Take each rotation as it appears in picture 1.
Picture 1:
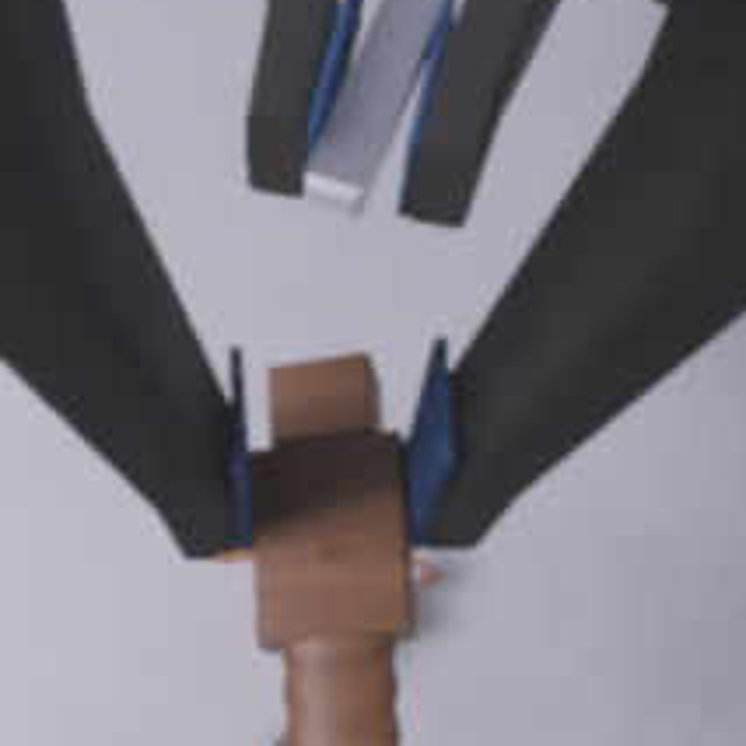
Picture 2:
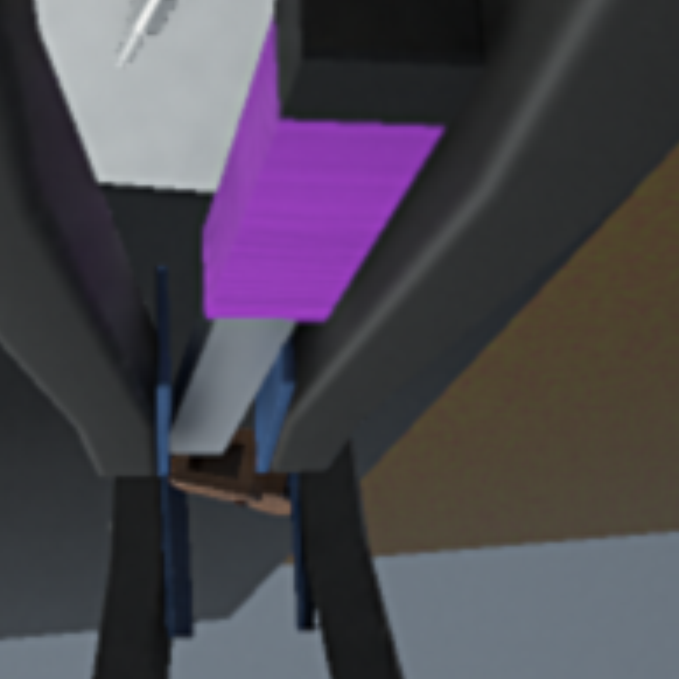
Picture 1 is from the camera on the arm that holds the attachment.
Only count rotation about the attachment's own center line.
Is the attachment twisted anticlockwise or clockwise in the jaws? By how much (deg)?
14.4 degrees anticlockwise
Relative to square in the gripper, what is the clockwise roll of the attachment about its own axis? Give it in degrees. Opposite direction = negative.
-14.4
